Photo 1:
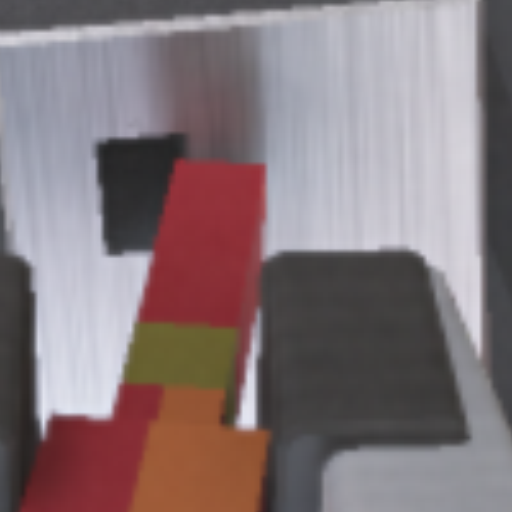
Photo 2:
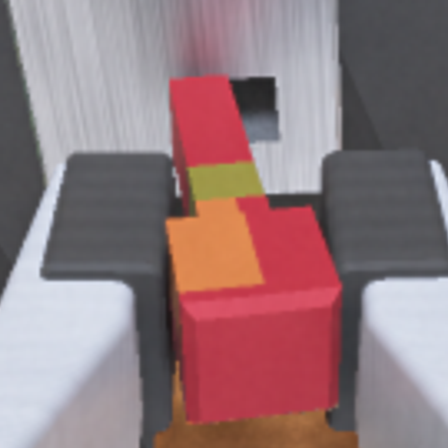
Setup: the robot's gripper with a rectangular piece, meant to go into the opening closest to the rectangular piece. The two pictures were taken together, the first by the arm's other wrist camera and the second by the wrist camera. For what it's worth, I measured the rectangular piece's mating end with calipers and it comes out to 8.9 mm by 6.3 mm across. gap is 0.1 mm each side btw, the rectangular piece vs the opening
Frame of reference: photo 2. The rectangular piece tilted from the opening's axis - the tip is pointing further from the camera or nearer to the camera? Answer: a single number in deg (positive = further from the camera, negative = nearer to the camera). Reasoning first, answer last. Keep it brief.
Tip at [198, 111]
30 mm back along its center line: [237, 263]
If it were straight, that would be at [176, 310]
The difference has a component of 44.5 px nearer to the camera
At about 7.78 px/mm, that's 44.5 / 7.78 = 5.7 mm
Its rear end leans asin(5.7 / 30) = 11° that way, so its tip points further from the camera
So: 11

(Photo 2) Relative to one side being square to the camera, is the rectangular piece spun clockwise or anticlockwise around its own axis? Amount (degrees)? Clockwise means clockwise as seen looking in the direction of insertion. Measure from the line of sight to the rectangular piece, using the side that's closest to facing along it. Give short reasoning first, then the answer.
Across its tip, its midline runs from [173, 113] to [223, 109]
Square to the camera, that would run from [174, 117] to [222, 105]
So it's rolled about 11° clockwise
So: 11° clockwise

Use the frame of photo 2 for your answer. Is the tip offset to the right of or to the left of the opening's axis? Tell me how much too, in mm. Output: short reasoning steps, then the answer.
Tip at [198, 111], opening at [248, 111]
Gap along the axis ≈ 1.4 mm
Pushed straight in, it lands at [199, 104]
Its miss has a component of 49.6 px to the left
Scale that way ≈ 9.01 px/mm
Offset = 49.6 / 9.01 = 5.5 mm
So: 5.5 mm left

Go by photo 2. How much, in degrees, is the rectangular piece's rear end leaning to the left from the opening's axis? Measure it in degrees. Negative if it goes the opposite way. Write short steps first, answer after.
Tip at [198, 111]
30 mm back along its center line: [237, 263]
If it were straight, that would be at [176, 310]
The difference has a component of 57.3 px to the right
At about 11.2 px/mm, that's 57.3 / 11.2 = 5.1 mm
Its rear end leans asin(5.1 / 30) = 10° that way, so its tip points to the left
So: -10
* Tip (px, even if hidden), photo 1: [221, 211]
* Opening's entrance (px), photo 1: [144, 195]
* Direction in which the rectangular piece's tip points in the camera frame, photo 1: [0.16, -0.40, 0.90]
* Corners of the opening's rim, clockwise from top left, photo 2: [215, 78], [275, 76], [280, 141], [222, 144]
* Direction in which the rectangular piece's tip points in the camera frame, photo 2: [-0.13, -0.31, 0.94]
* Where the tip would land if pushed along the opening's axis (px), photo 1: [220, 204]
